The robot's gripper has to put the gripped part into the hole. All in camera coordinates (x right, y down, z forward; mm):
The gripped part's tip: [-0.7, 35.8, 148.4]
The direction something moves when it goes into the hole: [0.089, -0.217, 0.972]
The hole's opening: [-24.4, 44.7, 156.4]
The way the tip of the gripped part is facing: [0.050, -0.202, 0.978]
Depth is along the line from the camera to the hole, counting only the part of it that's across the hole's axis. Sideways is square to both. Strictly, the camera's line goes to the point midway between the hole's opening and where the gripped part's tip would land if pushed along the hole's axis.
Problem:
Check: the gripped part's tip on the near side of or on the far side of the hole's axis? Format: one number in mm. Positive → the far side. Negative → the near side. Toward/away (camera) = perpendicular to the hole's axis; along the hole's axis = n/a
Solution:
-17.7

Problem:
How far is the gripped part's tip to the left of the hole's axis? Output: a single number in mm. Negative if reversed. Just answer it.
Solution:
-19.5

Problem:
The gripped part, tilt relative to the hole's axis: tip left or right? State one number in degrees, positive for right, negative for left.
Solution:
-2

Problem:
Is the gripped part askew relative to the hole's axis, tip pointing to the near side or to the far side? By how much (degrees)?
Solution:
2° to the far side
